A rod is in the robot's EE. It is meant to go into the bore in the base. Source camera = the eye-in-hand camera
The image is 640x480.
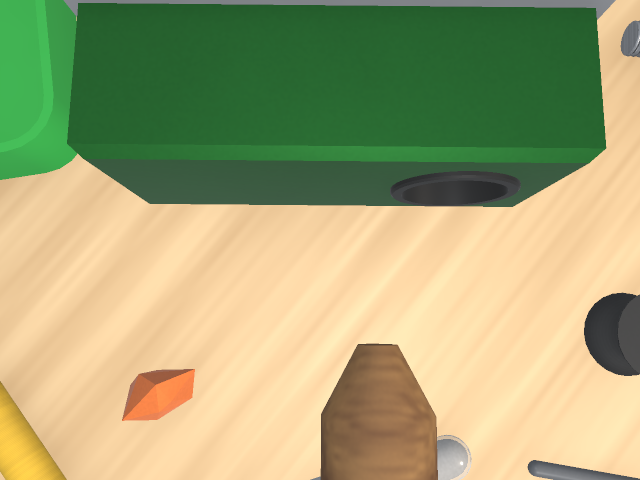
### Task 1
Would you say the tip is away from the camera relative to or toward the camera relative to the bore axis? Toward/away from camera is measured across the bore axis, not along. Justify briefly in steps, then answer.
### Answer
Tip at (377, 344), bore at (453, 193)
Gap along the axis ≈ 27.8 mm
Pushed straight in, it lands at (376, 188)
Its miss has a component of 8.1 px toward the camera
Scale that way ≈ 1.27 px/mm
Offset = 8.1 / 1.27 = 6.4 mm
Answer: Toward
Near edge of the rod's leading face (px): (376, 345)
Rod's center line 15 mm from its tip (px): (378, 434)
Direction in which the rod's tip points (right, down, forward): [0.01, -0.99, 0.15]
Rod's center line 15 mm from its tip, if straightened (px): (378, 434)
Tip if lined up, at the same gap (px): (458, 344)
